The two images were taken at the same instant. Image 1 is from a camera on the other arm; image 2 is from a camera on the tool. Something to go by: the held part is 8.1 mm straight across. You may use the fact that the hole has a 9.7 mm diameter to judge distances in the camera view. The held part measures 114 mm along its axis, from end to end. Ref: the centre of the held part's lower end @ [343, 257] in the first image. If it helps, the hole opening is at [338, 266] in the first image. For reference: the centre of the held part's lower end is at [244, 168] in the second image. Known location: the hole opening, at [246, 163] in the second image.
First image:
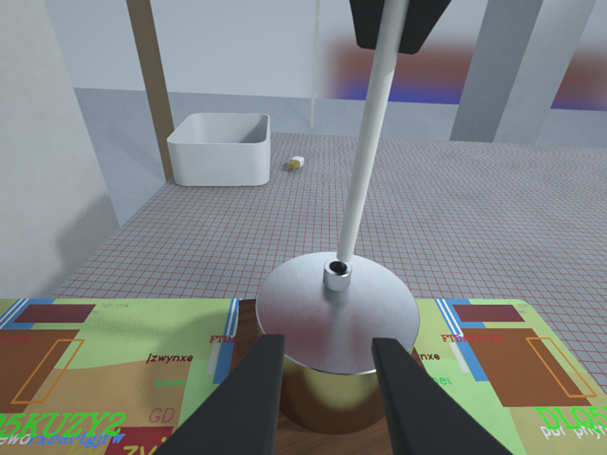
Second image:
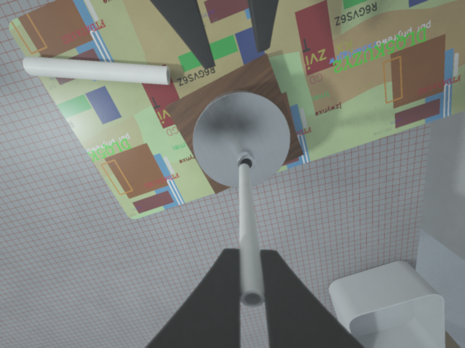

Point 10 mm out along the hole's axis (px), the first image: [339, 251]
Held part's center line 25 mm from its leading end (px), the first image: [352, 216]
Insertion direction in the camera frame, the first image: [-0.03, 0.84, 0.54]
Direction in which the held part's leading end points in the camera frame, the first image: [-0.09, 0.83, 0.56]
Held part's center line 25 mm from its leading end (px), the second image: [245, 181]
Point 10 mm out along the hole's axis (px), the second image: [247, 168]
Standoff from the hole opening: 5.7 mm
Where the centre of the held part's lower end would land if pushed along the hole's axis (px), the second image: [243, 165]
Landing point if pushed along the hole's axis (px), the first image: [342, 265]
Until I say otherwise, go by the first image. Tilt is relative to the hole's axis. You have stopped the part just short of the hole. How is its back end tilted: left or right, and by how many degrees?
Right, 4°
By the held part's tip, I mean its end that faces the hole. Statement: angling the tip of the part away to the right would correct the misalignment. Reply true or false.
true
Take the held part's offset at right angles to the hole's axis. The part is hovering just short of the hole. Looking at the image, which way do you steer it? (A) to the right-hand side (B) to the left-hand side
B
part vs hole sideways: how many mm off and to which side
2.4 mm, right
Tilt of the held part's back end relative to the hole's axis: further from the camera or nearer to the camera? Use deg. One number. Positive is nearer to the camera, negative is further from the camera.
1
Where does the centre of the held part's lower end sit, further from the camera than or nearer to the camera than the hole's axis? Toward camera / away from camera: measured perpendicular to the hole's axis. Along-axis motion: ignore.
Further
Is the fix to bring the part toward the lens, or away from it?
Toward the lens, 1.3 mm.
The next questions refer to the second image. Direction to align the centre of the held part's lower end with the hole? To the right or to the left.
Right
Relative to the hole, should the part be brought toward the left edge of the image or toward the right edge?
It should be brought toward the right edge.
